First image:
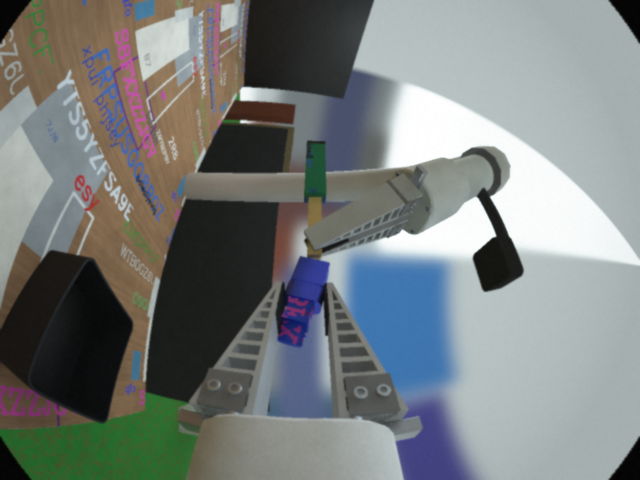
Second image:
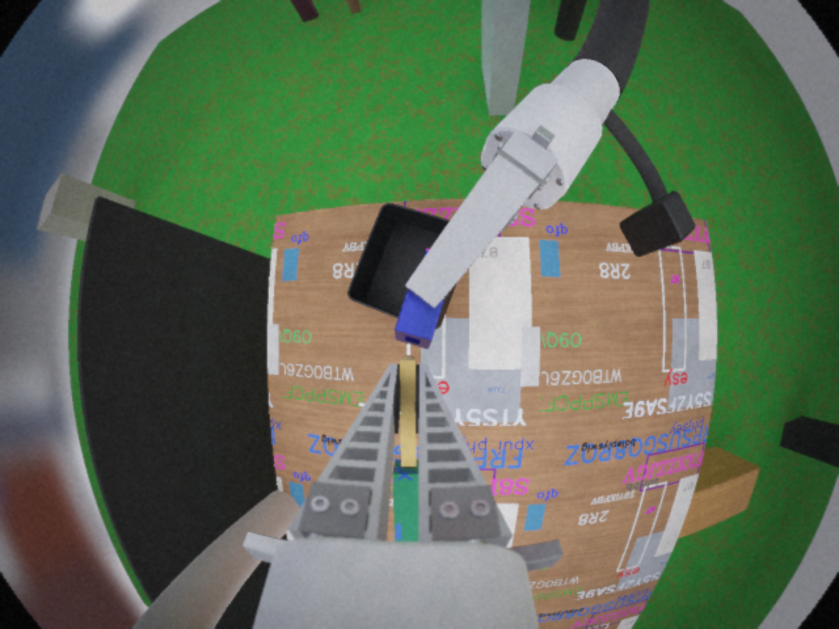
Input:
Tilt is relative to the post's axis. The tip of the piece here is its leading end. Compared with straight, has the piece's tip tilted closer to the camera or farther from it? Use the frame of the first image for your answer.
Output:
Farther from the camera.
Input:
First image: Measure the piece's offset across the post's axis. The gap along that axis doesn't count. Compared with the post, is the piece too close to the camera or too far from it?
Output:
Too close
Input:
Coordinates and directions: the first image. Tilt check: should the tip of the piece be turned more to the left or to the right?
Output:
left
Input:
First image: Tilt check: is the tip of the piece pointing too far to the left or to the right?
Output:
right
